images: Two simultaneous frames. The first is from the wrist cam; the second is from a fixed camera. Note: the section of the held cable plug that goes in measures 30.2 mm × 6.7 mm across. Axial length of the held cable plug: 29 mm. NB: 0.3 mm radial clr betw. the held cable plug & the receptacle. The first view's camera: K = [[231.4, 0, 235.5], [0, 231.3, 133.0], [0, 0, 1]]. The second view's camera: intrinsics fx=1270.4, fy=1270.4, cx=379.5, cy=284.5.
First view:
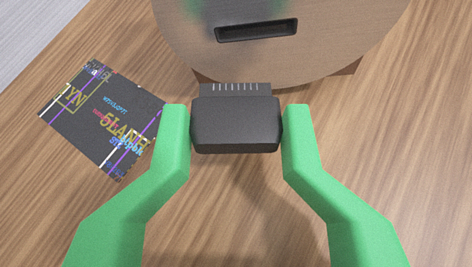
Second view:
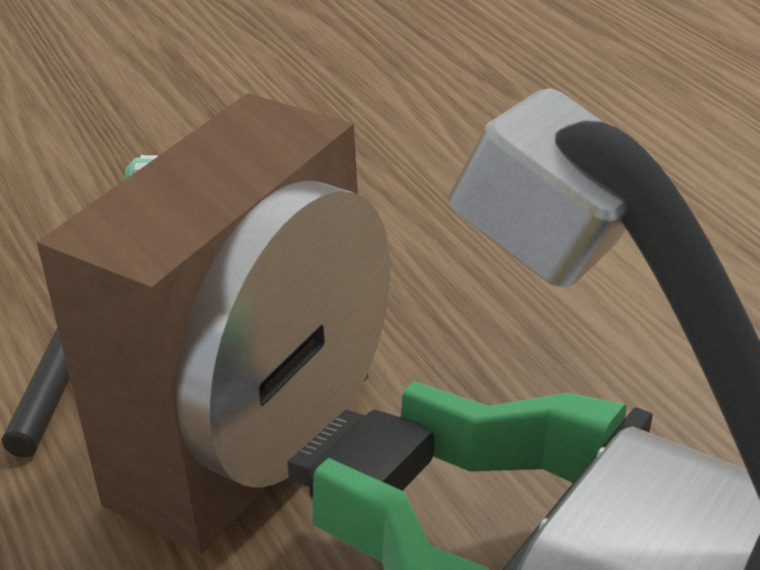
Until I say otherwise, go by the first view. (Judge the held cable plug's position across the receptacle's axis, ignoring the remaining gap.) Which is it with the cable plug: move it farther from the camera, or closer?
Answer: Move it closer to the camera, 17 mm.
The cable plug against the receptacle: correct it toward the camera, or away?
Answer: toward the camera
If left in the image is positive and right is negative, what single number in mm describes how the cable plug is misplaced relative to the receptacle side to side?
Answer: +9 mm
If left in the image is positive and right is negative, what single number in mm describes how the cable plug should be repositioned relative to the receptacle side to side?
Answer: -9 mm
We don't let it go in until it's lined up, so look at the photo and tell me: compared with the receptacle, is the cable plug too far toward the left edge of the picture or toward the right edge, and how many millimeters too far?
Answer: Toward the left edge, 9 mm
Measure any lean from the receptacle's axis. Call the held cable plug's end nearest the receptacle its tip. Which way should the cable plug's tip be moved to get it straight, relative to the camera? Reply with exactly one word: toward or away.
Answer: toward
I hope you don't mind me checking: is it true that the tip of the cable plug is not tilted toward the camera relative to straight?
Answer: Yes
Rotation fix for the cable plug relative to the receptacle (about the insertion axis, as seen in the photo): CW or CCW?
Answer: CCW
